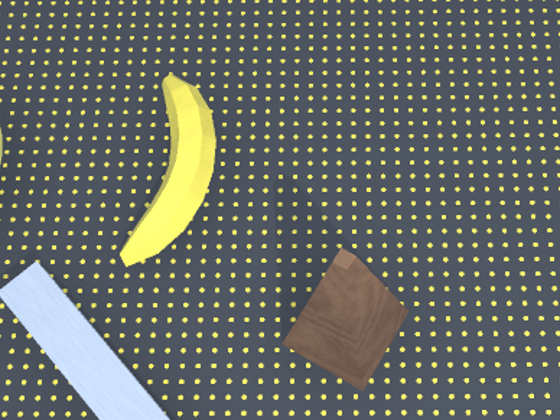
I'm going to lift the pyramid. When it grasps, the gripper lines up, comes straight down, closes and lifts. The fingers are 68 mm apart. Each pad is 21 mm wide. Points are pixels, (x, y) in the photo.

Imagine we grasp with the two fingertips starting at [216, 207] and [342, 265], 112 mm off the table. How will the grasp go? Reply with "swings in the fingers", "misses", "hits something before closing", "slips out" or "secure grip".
hits something before closing
